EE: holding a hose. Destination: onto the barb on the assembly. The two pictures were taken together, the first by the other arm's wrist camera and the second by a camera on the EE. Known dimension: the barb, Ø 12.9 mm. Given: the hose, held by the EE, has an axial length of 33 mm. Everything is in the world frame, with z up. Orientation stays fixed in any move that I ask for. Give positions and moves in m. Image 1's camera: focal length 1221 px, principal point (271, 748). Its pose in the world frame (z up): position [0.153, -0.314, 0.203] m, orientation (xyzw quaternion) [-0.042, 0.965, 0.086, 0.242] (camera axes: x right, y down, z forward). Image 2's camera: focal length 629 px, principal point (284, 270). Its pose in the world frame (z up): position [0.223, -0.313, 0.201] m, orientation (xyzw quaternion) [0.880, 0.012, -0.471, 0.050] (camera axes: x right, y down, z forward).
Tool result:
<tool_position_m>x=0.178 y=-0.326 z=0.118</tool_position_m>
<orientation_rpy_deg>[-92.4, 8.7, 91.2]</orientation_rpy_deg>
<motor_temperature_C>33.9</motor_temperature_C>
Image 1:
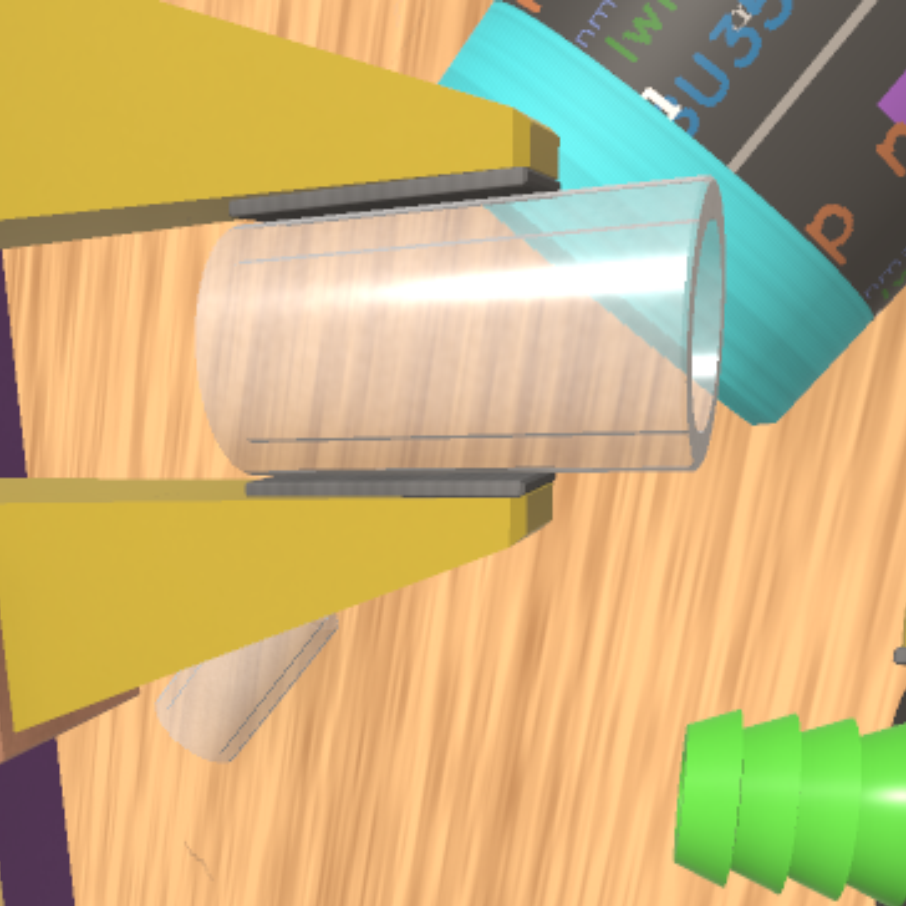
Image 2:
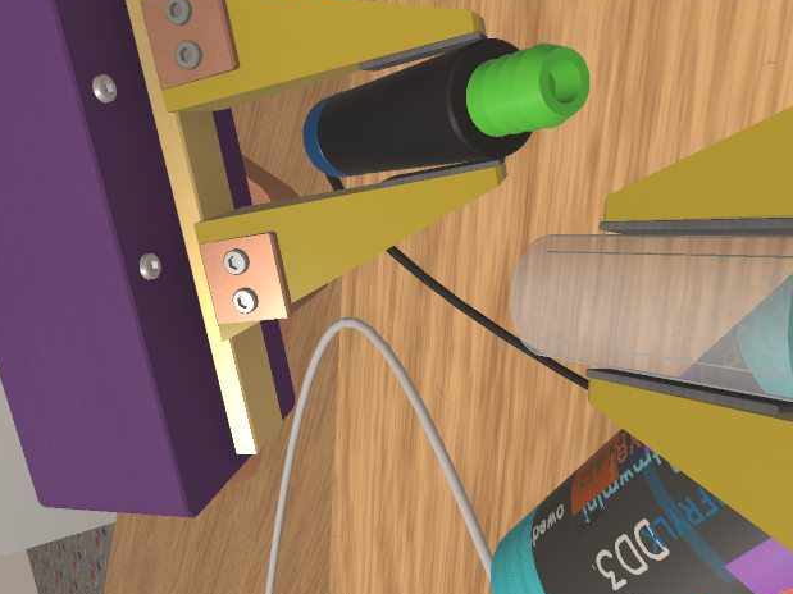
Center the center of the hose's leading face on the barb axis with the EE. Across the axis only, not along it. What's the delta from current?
x=0.001 y=0.032 z=-0.004

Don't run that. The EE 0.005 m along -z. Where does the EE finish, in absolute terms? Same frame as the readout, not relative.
x=0.178 y=-0.326 z=0.113
